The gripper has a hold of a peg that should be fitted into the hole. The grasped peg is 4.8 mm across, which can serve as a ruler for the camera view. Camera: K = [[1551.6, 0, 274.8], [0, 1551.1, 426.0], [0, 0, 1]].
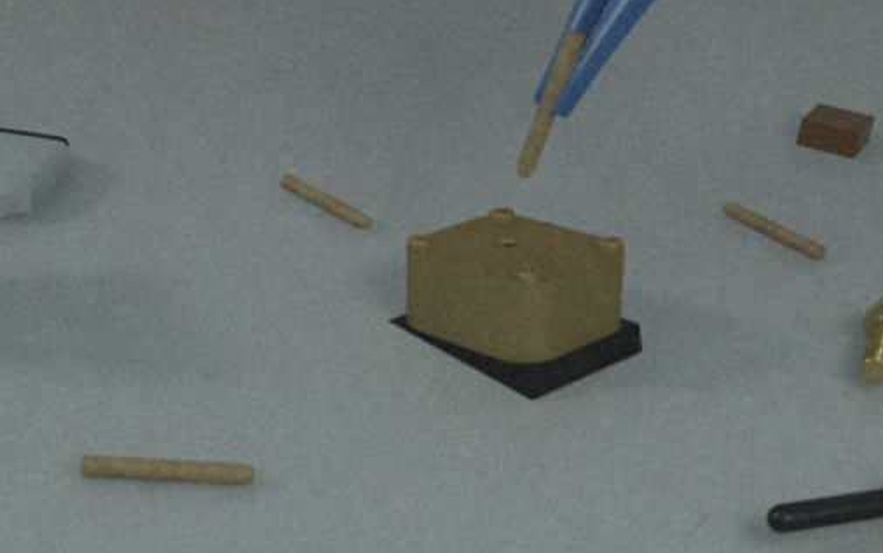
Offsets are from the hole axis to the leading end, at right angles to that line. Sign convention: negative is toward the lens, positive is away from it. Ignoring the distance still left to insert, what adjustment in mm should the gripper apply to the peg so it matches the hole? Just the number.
-4.0

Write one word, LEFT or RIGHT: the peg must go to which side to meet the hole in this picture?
LEFT

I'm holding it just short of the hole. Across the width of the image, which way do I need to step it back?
To the left.

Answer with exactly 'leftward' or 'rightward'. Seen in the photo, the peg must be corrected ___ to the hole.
leftward

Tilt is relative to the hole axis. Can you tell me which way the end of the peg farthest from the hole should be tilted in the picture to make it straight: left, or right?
Left

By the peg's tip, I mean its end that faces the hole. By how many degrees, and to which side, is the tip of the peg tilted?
18.1° to the left

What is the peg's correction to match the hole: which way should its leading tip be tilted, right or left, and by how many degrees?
Right, 18.1 degrees
